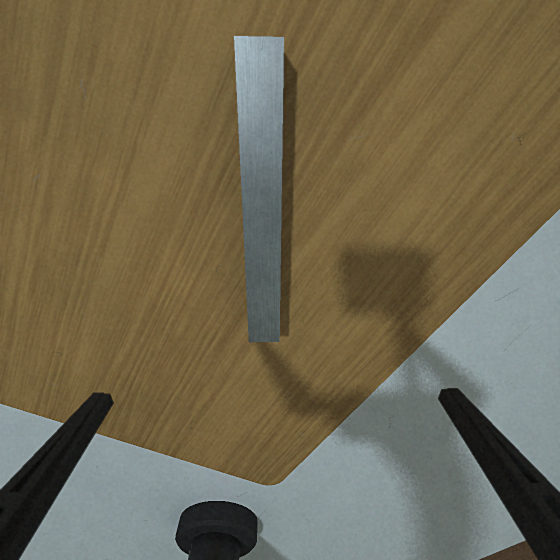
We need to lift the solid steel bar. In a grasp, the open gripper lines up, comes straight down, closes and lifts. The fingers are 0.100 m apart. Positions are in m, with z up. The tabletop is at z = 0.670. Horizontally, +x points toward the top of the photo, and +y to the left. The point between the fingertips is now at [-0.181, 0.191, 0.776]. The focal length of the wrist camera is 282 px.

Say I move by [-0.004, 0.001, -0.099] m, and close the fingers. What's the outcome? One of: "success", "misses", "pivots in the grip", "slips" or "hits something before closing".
success

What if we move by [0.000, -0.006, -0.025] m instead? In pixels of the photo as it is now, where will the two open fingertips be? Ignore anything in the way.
[162, 343] and [420, 341]

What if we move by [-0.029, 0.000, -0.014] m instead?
[150, 421] and [402, 417]

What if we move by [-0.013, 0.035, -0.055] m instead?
[105, 325] and [305, 323]

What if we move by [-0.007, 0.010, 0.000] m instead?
[87, 412] and [403, 407]
